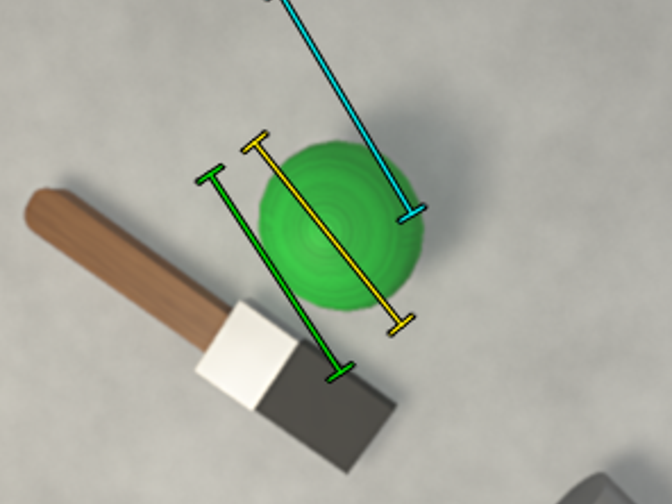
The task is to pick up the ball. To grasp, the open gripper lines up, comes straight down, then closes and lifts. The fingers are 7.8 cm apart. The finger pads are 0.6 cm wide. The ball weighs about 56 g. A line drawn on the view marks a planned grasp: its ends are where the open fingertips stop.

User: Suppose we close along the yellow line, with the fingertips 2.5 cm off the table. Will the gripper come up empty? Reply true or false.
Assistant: false
